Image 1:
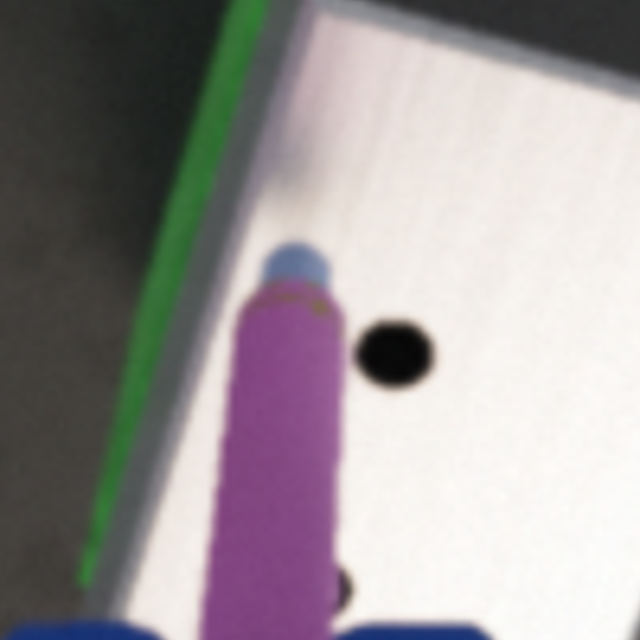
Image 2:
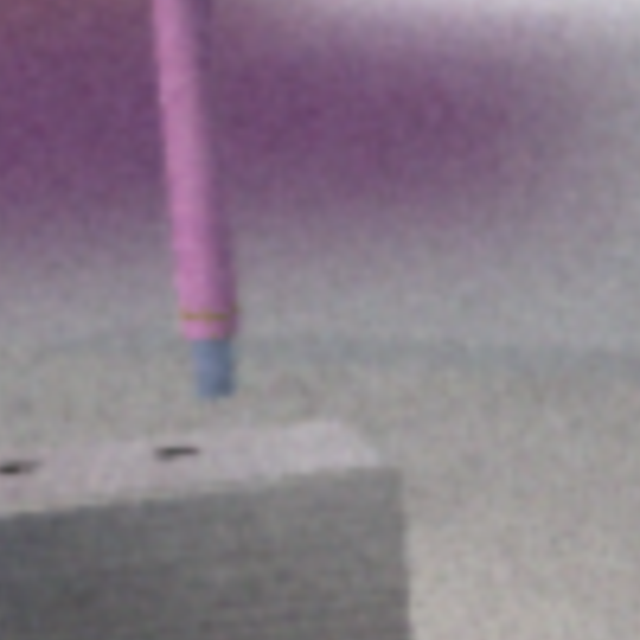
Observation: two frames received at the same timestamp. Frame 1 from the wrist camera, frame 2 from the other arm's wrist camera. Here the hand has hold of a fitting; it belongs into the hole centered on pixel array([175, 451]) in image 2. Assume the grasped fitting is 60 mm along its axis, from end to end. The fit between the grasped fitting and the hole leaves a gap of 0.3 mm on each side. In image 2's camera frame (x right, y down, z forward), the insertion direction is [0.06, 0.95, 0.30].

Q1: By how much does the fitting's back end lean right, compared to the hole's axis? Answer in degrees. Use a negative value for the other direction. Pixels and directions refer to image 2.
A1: -1
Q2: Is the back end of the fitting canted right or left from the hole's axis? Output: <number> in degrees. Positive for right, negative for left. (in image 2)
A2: -1
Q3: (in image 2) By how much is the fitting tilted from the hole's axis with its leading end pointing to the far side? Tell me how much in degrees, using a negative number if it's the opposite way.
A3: 1
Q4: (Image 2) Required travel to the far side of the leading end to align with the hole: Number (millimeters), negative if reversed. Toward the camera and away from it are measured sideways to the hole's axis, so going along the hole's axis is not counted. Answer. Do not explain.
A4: -8
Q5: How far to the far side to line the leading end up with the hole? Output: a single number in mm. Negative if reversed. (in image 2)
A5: -8
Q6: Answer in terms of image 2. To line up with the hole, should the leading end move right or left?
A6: Left
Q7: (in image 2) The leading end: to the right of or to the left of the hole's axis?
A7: Right
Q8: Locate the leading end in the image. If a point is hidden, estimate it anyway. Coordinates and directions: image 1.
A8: (296,272)
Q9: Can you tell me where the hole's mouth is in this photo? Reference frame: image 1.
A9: (395,354)
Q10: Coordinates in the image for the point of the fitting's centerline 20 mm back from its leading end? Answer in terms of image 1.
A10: (280,461)
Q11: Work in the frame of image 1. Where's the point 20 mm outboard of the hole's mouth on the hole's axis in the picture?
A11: (387,539)
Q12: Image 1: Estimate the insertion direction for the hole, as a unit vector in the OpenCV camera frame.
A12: [-0.01, -0.39, 0.92]
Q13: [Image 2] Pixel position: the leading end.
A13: (216,395)
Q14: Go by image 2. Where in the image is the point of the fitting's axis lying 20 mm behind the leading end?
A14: (200,208)
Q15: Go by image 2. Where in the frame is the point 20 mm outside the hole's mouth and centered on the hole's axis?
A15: (161,259)
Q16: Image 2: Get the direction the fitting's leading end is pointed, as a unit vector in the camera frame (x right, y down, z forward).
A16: [0.07, 0.95, 0.32]
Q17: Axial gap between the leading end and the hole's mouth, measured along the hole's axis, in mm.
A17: 4 mm
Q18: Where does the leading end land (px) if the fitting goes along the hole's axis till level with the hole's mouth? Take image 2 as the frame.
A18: (219,435)
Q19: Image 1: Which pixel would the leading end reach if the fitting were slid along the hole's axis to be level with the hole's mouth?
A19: (299,237)
